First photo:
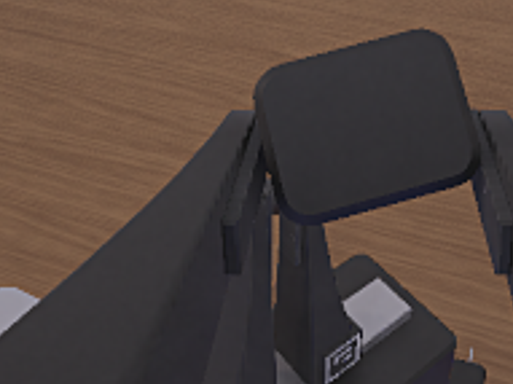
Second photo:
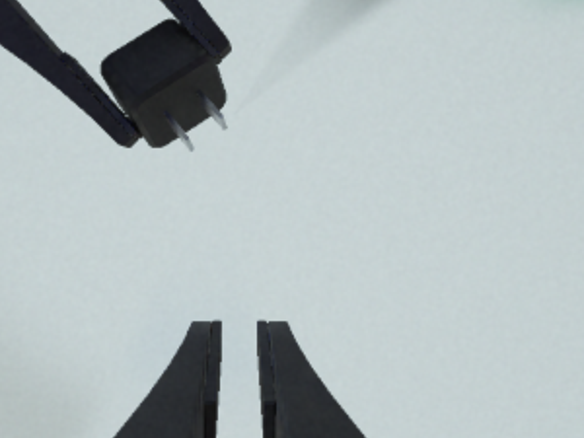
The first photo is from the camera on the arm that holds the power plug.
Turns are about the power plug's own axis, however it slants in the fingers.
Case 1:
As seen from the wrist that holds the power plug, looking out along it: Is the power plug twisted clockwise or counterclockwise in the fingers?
Counterclockwise
